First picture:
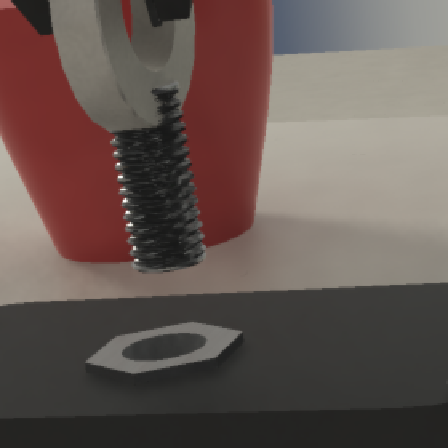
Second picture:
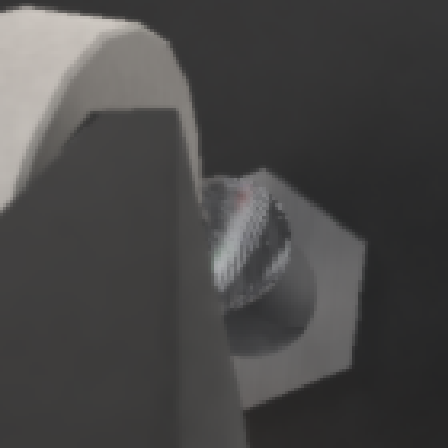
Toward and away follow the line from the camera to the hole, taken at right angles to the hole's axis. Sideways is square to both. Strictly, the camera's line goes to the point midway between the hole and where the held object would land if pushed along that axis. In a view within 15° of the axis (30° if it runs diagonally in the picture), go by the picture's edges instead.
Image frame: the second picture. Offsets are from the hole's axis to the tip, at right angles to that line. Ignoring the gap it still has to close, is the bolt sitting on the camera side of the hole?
Yes

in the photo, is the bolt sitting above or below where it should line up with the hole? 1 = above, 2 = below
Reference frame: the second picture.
1

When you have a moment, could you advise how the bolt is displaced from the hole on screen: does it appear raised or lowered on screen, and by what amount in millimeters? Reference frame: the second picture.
Raised, 4.4 mm

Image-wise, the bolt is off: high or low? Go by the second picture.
High
